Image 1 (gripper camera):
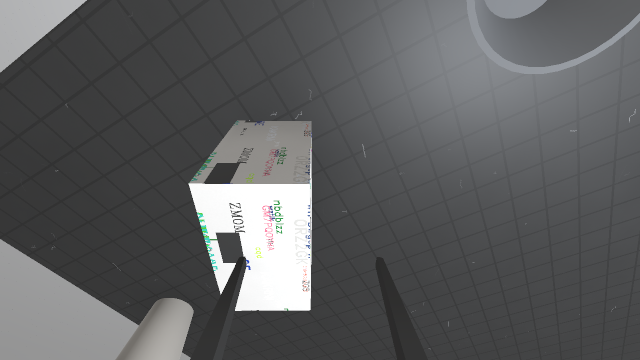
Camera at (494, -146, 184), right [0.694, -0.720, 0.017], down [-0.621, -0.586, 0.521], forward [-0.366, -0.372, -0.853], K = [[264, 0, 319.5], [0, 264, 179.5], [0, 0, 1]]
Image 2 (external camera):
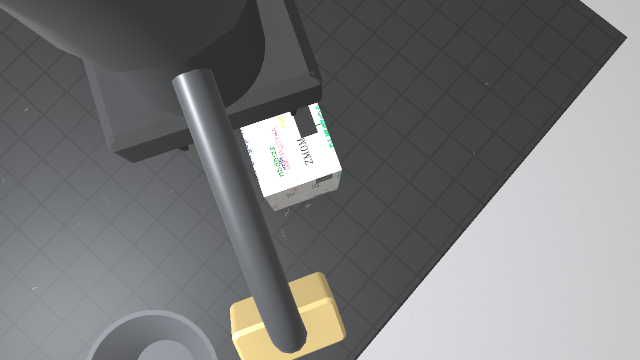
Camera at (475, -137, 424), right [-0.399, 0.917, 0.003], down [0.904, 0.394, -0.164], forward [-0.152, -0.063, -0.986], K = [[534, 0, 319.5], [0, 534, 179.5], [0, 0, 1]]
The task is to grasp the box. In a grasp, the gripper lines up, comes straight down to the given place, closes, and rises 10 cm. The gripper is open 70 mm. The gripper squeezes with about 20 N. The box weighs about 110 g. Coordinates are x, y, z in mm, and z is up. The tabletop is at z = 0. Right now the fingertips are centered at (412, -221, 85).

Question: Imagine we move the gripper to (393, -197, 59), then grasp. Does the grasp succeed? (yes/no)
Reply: yes
